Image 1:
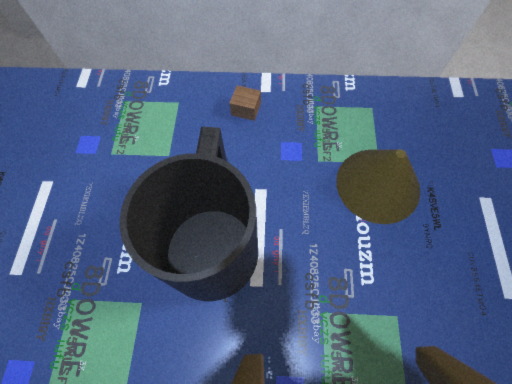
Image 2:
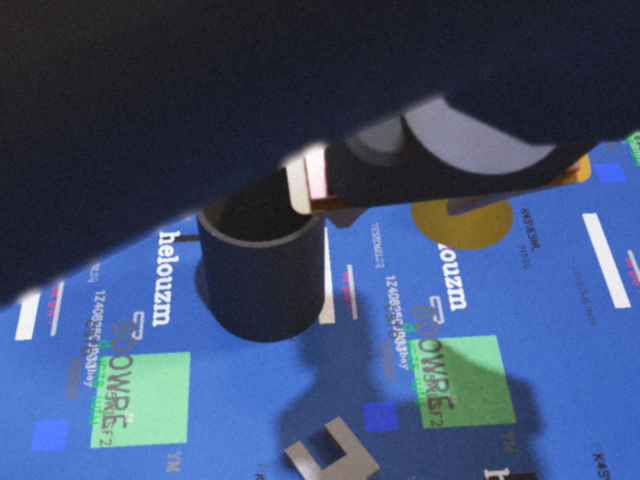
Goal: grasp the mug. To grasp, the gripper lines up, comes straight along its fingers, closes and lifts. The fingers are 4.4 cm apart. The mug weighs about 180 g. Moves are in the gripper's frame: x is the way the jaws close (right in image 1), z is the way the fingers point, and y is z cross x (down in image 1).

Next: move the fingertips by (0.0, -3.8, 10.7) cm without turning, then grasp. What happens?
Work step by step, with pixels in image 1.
Open fingertips: (256, 193) and (329, 190)
Their height above the table: 5.7 cm
Way in: a finger hits the mug at (249, 204).
Answer: A finger hits the mug on the way in.
